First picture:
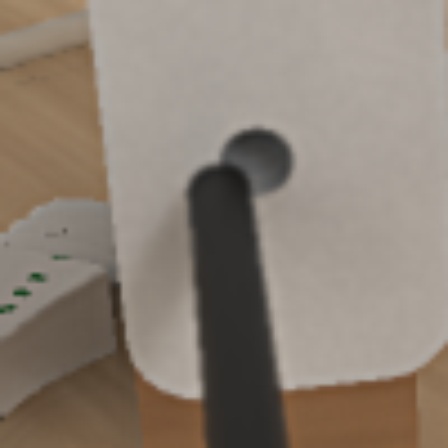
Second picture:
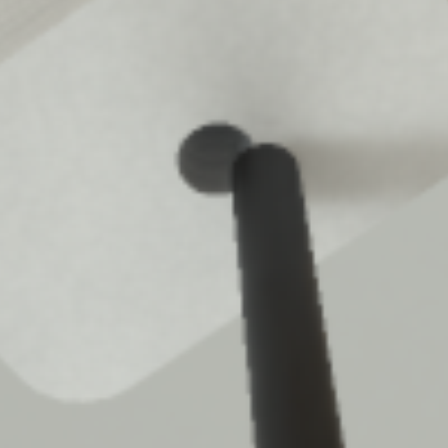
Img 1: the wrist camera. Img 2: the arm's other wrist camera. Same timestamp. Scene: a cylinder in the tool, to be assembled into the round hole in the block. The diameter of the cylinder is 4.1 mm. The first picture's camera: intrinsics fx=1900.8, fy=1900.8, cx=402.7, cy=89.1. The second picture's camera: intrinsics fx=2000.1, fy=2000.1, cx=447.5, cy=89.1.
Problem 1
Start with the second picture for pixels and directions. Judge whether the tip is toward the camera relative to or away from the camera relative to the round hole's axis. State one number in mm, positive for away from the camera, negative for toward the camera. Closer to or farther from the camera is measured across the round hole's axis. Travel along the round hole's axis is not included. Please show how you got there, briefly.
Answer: The second picture: tip at (265, 174), round hole at (217, 159)
The first picture: tip at (219, 191), round hole at (256, 162)
Let g be the gap along the axis, d the offset away from the second picture's camera, and s the offset to the right in the second picture
s ≈ 2.7 mm
In the second picture it looks 1.1 mm out along the axis: 0.42 g + 0.91 d - 0.02 s = 1.1
In the first picture it looks 1.5 mm out along the axis: 0.43 g - 0.51 d + 0.74 s = 1.5
Solving: g = 0.2 mm, d = 1.2 mm
=> 1.2
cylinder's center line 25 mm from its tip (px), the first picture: (243, 405)
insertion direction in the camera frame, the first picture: [-0.14, -0.39, 0.91]
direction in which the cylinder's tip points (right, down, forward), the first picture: [-0.14, -0.39, 0.91]
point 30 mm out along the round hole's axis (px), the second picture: (238, 435)
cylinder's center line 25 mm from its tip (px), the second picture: (292, 395)
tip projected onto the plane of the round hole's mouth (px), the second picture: (265, 173)
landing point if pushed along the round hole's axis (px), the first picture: (219, 190)

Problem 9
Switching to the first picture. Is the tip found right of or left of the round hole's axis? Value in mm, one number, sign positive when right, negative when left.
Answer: -2.5

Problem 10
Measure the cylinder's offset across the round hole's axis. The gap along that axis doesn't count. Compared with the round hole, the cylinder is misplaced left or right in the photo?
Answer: Left
